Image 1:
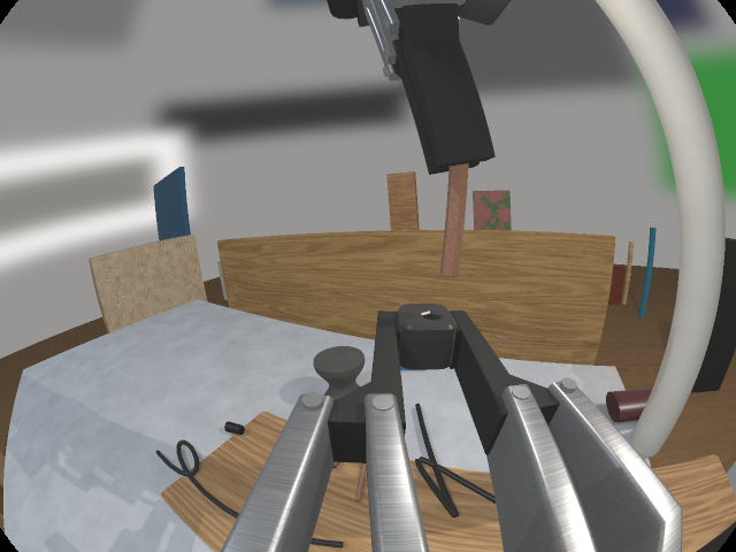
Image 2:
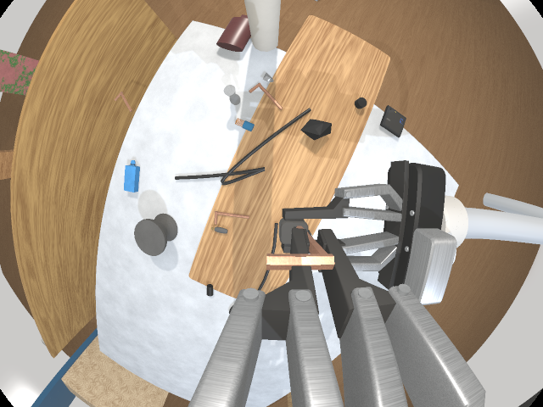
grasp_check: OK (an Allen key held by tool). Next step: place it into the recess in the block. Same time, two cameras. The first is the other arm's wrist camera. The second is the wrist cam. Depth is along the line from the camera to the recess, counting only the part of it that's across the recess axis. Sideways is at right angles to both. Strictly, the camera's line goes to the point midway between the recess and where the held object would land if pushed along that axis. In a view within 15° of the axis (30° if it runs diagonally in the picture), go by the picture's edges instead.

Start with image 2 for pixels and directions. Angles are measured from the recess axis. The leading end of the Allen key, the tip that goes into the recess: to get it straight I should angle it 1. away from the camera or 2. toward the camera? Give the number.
2

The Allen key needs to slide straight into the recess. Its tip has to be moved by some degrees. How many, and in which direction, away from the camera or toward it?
2 degrees, toward the camera.

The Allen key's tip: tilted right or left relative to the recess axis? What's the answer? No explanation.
Left

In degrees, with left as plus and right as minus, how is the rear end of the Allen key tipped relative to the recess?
-2°

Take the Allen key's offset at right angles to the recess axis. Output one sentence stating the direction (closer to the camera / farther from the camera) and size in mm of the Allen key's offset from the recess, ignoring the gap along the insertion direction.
The Allen key is 4.1 mm closer to the camera.
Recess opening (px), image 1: (432, 315)
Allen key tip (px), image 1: (449, 275)
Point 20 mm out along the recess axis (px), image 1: (436, 258)
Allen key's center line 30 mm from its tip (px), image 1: (457, 183)
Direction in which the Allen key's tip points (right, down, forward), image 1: [-0.05, 0.96, 0.27]
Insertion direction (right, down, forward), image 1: [0.00, 0.97, 0.26]
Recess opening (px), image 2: (296, 231)
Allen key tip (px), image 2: (299, 229)
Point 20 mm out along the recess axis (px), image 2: (299, 238)
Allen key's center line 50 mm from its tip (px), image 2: (315, 251)
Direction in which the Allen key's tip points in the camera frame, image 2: [-0.02, -0.07, 1.00]
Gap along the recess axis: 14.3 mm
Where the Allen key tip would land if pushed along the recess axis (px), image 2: (296, 225)
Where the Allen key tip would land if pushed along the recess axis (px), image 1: (445, 315)

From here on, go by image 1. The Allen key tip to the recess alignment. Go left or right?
Left

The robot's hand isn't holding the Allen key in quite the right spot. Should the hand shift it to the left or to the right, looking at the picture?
It should shift it to the left.
